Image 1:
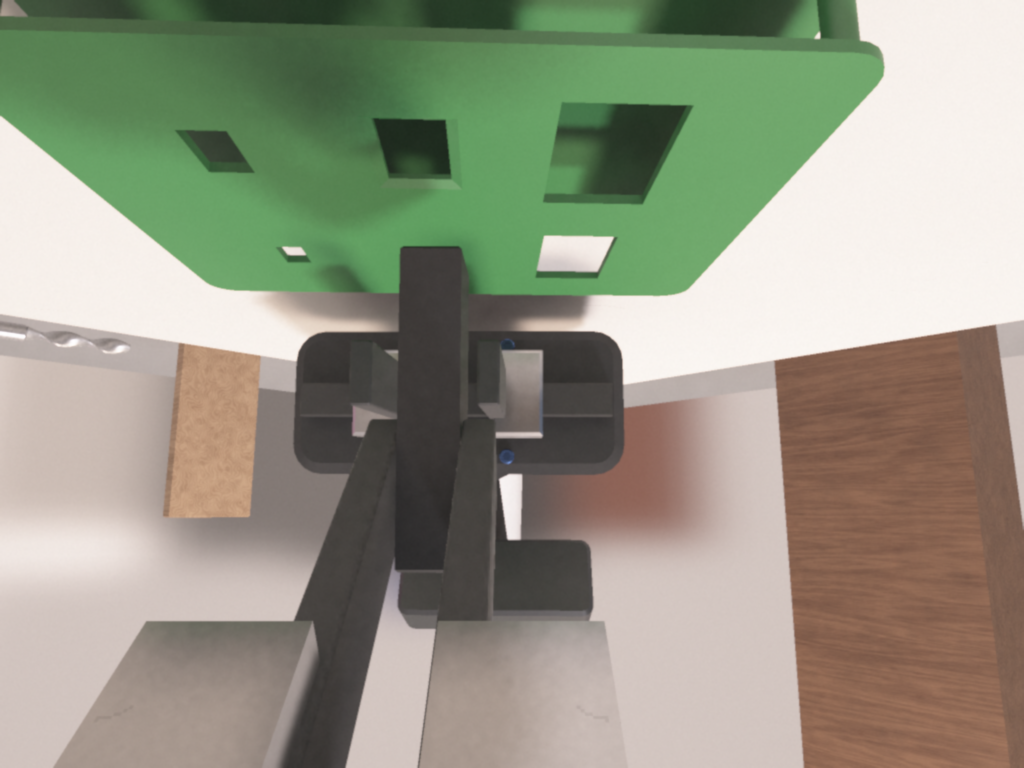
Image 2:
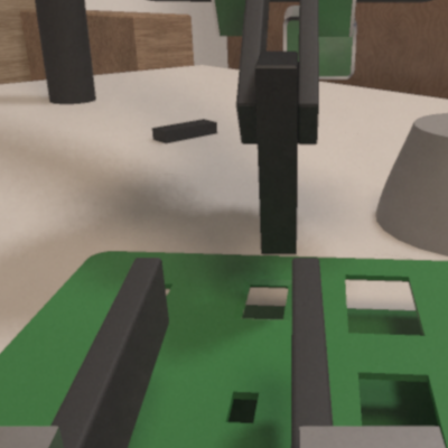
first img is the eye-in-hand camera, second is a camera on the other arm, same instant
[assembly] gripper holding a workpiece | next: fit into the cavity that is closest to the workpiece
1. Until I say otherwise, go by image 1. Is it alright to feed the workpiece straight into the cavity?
Not yet. Tilt the workpiece's tail end 6° to the near side, pivoting on its tip. Turn it 2° clockwise, as seen from its tail end. Shift the workpiece 4.1 mm left. Then push it straight in.
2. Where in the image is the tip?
[437, 260]
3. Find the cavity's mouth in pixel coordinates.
[414, 156]
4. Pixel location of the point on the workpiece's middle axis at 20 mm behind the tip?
[435, 380]
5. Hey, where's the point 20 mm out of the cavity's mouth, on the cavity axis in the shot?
[411, 268]
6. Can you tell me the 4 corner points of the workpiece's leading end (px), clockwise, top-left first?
[403, 246], [458, 246], [466, 272], [418, 272]
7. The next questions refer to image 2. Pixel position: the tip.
[280, 239]
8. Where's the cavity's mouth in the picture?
[266, 298]
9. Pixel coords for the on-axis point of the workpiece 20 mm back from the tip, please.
[279, 172]
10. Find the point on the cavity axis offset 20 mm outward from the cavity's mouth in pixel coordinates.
[264, 234]
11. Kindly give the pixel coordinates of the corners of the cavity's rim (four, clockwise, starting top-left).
[250, 281], [288, 283], [283, 316], [241, 315]
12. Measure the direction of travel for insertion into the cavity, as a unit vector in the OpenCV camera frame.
[0.00, 0.92, 0.38]
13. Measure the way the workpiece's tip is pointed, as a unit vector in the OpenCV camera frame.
[0.00, 0.88, 0.47]
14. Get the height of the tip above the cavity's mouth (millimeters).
18.6 mm
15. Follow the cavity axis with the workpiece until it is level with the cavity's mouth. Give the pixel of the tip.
[280, 298]
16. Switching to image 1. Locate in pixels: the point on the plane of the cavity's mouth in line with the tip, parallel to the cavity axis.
[439, 156]
